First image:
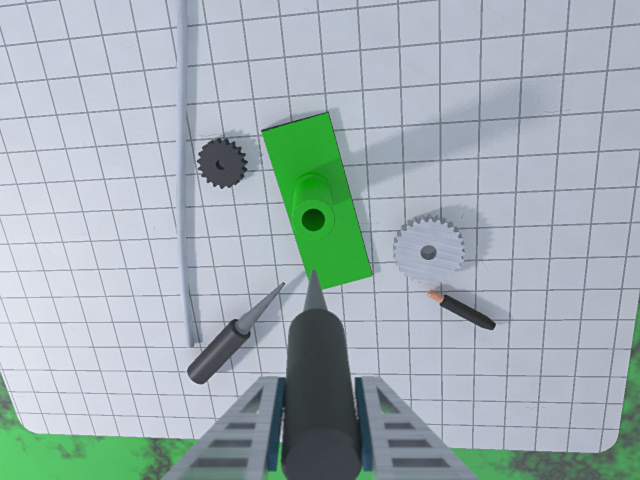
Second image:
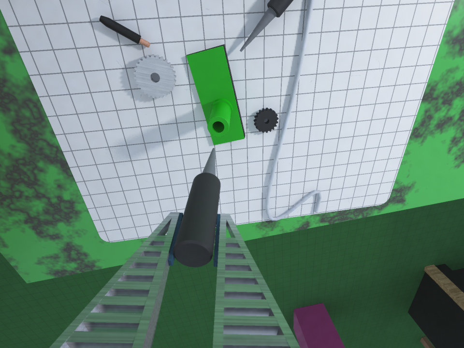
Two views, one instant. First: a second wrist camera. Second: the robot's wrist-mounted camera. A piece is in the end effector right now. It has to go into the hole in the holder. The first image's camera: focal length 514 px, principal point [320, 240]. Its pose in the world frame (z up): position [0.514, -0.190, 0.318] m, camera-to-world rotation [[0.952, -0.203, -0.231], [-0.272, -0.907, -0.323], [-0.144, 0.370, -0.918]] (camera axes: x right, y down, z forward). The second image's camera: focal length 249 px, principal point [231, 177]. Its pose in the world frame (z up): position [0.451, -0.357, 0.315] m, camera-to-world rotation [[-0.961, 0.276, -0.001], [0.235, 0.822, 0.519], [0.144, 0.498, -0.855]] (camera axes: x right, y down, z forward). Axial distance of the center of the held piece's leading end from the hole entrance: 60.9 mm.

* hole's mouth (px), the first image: [313, 220]
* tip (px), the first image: [313, 272]
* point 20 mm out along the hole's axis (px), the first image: [314, 231]
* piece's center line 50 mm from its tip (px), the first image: [316, 330]
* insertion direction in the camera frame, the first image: [-0.03, -0.33, 0.94]
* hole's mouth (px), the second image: [218, 127]
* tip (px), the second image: [213, 149]
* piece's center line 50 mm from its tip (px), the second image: [207, 182]
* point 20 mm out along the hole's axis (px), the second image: [216, 134]
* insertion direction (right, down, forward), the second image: [0.03, -0.54, 0.84]
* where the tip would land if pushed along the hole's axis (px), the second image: [219, 123]
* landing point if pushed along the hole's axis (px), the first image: [311, 227]
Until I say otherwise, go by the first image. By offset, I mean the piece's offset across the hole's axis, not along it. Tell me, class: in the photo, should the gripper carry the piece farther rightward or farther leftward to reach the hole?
It should carry it farther rightward.
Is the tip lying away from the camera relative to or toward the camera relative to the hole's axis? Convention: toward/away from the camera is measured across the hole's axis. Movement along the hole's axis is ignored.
away
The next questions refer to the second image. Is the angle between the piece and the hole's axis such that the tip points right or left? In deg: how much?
0°
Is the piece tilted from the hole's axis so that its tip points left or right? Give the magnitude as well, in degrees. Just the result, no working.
0°
